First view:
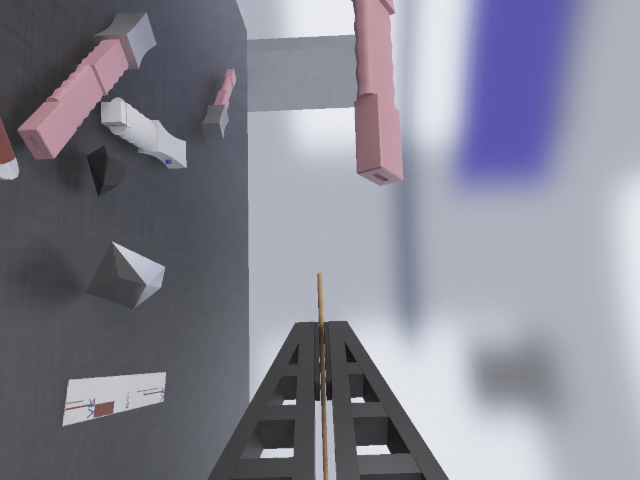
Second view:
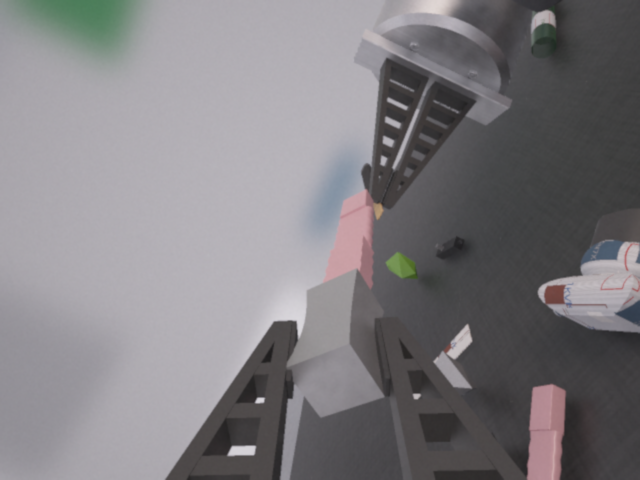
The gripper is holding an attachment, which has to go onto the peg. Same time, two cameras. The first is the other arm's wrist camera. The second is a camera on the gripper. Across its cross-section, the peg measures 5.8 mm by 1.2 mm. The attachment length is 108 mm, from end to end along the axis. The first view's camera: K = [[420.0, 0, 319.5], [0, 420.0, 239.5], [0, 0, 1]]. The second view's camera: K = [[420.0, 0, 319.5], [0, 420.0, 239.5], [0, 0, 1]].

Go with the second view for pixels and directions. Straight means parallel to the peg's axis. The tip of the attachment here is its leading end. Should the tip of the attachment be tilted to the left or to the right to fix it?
The tip should be tilted to the left.
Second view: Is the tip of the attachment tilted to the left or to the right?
The tip is tilted to the right.
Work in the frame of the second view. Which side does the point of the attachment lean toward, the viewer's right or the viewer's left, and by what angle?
The viewer's right, 4°
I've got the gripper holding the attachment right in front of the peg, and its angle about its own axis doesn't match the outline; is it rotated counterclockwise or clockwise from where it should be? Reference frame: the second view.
It's rotated 36° clockwise from where it should be.
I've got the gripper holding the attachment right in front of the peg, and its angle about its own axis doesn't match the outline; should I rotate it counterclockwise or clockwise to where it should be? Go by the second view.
Rotate it 36° counterclockwise.
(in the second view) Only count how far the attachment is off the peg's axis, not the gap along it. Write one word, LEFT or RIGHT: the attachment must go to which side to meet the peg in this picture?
RIGHT
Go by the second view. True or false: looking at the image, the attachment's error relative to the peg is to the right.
False
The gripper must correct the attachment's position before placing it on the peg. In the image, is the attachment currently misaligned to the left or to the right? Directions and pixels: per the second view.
To the left
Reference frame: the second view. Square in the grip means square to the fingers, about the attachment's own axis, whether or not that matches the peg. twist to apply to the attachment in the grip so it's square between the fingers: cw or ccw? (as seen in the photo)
cw
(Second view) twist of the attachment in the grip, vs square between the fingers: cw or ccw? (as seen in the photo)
ccw
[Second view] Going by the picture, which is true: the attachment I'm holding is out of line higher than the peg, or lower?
higher
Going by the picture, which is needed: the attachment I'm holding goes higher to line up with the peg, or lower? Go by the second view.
lower
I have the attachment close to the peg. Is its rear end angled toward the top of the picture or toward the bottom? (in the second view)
Bottom
